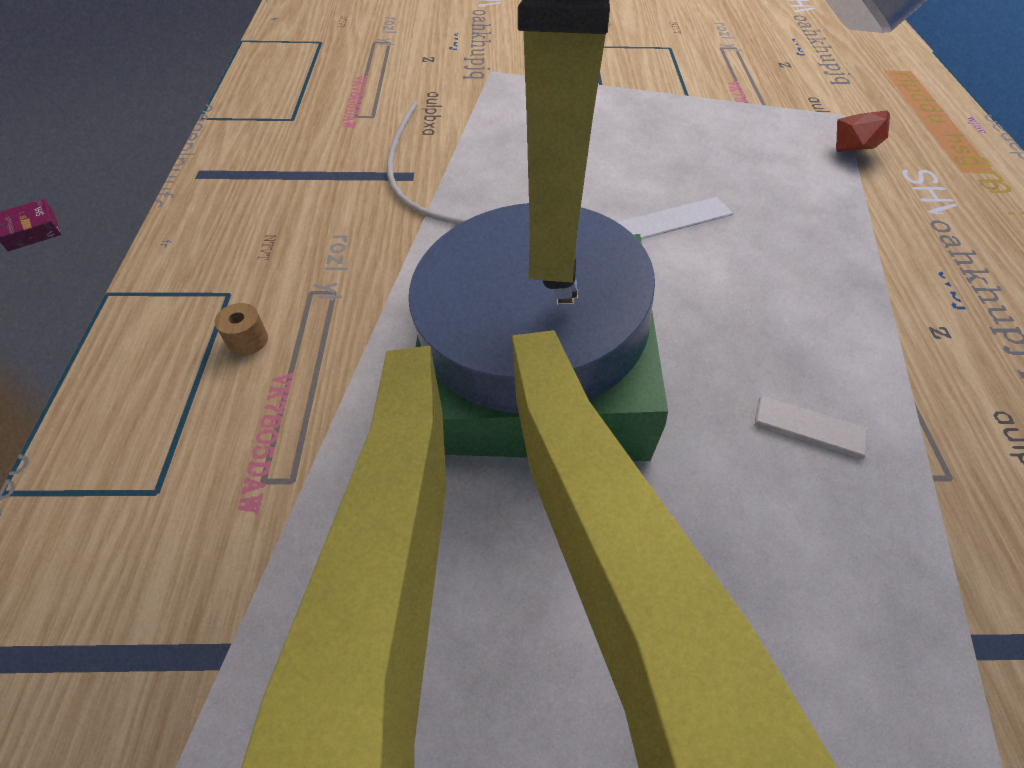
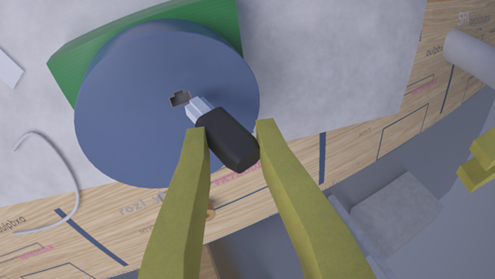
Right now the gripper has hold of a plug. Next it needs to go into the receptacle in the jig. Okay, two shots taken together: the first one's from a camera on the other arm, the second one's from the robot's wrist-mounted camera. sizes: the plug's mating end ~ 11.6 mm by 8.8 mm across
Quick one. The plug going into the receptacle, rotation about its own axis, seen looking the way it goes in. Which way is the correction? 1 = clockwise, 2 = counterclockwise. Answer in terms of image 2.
2
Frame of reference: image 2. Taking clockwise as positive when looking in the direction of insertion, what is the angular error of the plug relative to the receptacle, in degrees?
5°
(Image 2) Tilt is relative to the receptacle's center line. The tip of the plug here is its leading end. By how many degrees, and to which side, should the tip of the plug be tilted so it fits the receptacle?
17° to the right
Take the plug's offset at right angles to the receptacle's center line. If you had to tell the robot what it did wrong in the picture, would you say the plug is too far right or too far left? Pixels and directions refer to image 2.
I'd say it's too far right.
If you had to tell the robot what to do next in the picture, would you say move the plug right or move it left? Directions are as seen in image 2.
I'd say move it left.
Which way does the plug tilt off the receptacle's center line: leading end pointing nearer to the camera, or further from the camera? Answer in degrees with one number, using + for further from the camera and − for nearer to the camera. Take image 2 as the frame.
-8
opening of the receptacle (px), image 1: (564, 294)
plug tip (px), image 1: (564, 287)
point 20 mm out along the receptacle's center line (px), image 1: (563, 262)
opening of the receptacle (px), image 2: (180, 99)
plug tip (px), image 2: (194, 105)
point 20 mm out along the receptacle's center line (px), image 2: (187, 119)
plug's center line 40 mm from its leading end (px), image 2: (240, 151)
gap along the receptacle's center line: 10.4 mm
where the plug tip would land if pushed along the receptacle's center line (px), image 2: (190, 95)
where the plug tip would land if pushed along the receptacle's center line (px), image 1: (565, 303)
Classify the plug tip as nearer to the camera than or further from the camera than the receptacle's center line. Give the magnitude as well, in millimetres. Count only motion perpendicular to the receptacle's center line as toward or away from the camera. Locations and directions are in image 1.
nearer, 6.0 mm
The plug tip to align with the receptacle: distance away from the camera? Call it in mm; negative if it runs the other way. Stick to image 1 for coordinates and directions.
+6.0
